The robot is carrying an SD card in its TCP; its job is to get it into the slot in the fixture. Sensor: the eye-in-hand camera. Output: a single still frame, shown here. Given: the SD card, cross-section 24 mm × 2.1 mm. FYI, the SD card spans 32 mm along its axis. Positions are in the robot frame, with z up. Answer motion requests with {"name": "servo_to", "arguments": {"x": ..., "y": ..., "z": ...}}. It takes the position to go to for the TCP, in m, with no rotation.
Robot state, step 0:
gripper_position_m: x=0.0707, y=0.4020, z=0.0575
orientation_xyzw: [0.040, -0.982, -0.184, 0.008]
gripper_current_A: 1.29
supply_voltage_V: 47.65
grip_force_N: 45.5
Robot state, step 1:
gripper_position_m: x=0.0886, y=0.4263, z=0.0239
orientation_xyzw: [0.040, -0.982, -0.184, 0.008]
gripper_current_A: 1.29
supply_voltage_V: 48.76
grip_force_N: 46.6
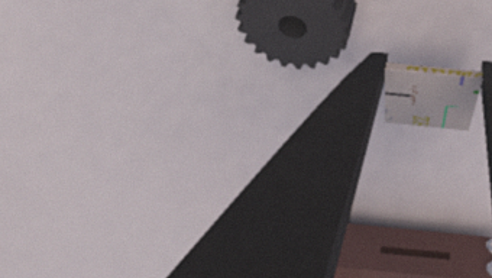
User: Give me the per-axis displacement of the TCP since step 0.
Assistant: x=0.0179, y=0.0243, z=-0.0336
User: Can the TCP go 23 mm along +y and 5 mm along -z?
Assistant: {"name": "servo_to", "arguments": {"x": 0.0886, "y": 0.4493, "z": 0.0189}}
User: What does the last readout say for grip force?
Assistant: 46.6 N
